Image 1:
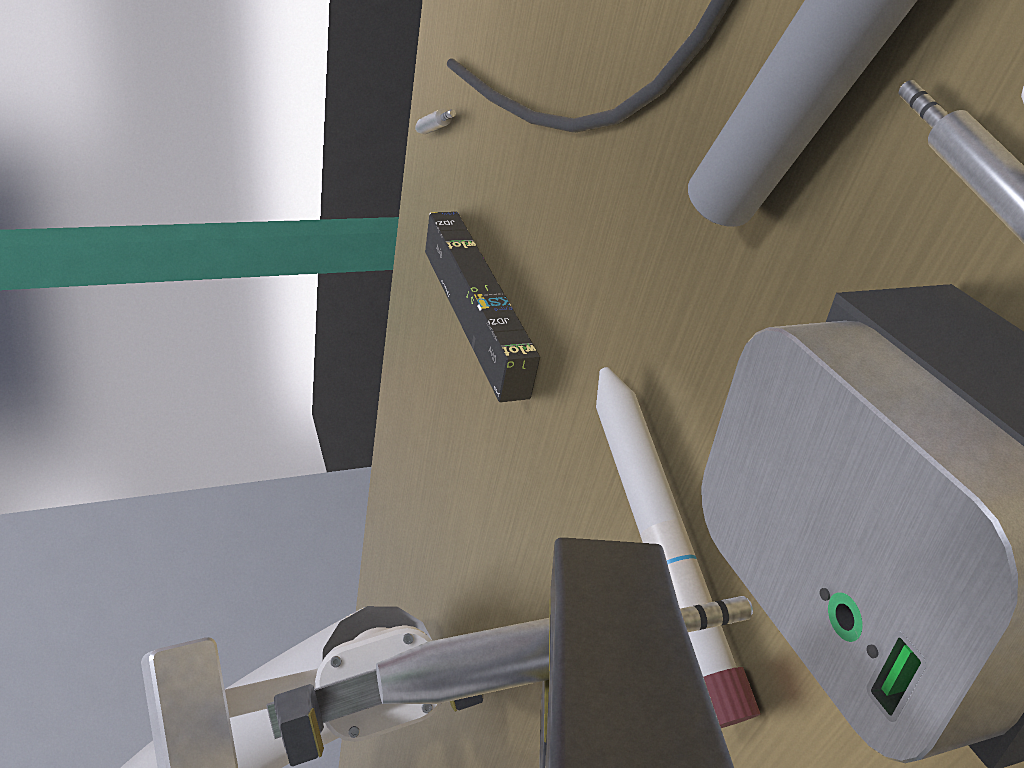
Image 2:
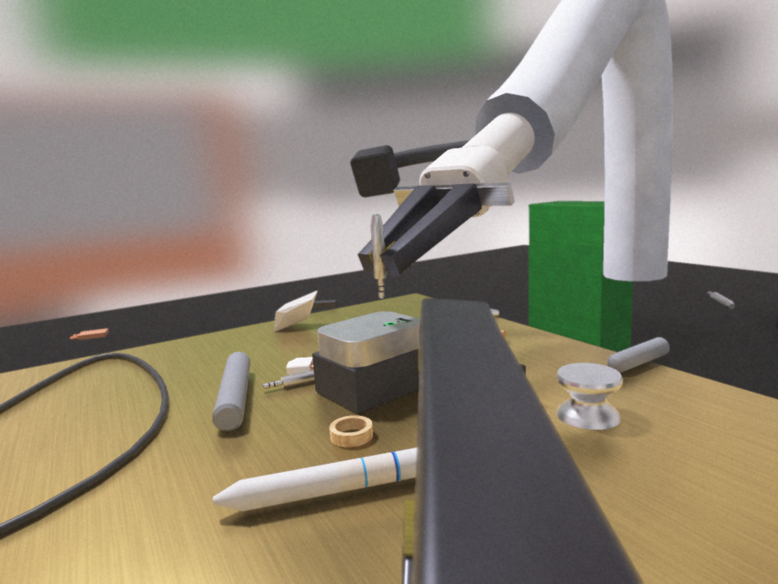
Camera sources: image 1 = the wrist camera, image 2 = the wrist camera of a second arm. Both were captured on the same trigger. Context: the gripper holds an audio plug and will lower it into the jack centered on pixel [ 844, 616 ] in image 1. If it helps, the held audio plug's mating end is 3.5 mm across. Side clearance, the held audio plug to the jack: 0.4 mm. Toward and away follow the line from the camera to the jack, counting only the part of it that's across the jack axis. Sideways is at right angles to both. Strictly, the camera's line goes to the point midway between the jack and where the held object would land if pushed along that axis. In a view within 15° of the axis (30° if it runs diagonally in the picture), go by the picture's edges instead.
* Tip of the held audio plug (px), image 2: (381, 297)
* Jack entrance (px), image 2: (390, 323)
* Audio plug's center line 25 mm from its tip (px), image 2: (379, 260)
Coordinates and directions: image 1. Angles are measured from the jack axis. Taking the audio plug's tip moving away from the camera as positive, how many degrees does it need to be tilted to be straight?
5°
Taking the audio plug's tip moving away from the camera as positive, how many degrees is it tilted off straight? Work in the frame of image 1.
-5°
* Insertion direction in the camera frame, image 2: [0.06, 0.97, 0.22]
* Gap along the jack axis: 18 mm
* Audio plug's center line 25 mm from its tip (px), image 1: (590, 639)
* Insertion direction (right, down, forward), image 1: [0.93, -0.10, 0.35]
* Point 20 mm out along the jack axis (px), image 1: (736, 641)
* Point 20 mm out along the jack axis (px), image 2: (388, 294)
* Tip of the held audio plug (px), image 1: (748, 607)
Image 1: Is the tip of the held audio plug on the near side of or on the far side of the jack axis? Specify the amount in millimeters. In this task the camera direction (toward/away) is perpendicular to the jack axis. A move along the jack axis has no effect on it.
2 mm to the near side
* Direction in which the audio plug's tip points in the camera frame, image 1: [0.96, -0.12, 0.26]
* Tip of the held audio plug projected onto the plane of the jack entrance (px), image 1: (844, 586)
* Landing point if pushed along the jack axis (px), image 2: (383, 323)
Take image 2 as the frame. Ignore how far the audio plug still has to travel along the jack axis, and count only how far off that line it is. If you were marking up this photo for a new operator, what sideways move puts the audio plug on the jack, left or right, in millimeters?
Right, 5 mm
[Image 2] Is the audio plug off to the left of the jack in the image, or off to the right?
It's off to the left.
